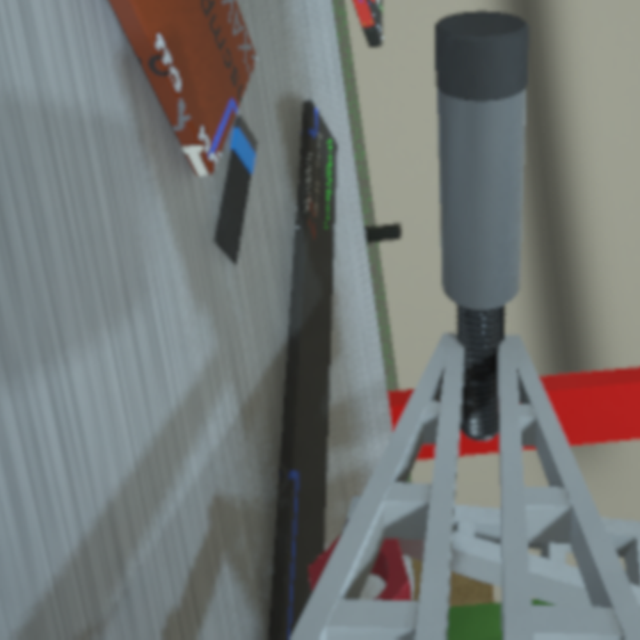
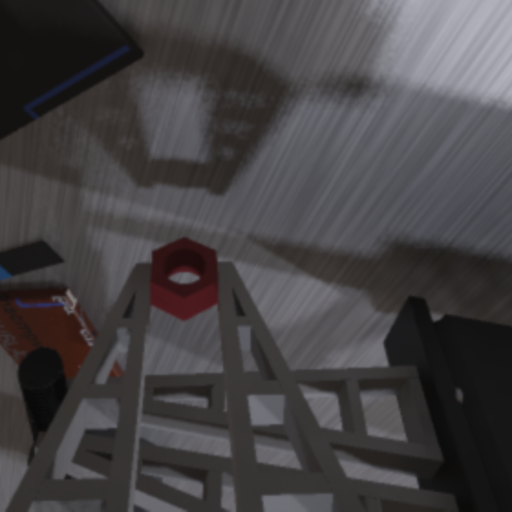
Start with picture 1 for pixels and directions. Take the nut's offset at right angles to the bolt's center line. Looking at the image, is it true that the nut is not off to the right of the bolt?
Yes

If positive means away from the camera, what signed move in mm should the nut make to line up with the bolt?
+27 mm
